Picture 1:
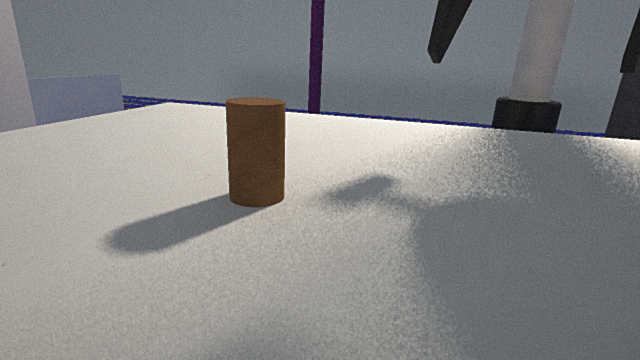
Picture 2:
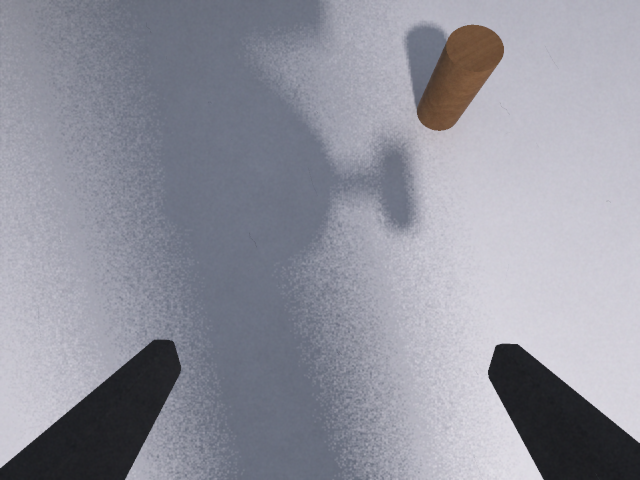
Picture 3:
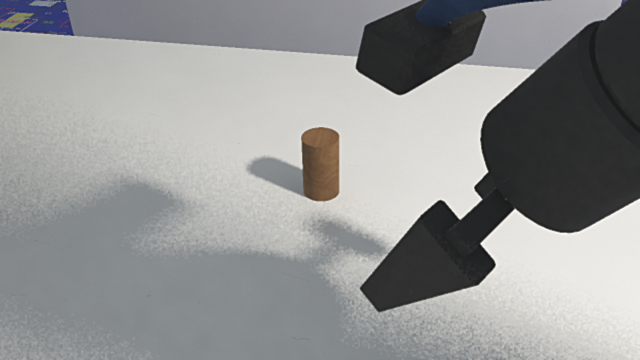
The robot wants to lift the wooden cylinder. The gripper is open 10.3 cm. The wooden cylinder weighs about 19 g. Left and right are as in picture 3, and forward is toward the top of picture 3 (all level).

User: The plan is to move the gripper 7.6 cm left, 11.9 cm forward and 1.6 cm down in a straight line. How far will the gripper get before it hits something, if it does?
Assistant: All the way
